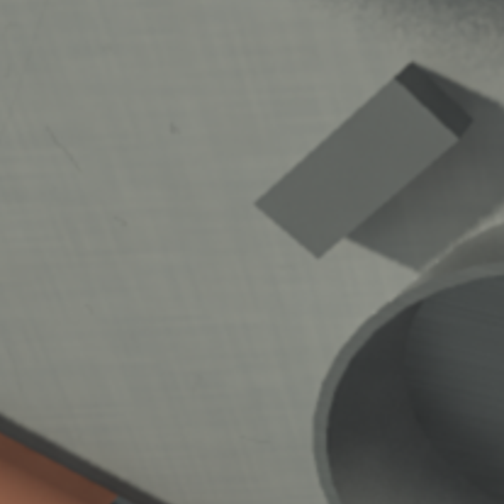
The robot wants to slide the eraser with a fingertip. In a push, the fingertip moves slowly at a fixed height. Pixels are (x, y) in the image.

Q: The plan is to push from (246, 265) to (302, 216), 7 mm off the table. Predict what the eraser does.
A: It slides along with almost no turn.
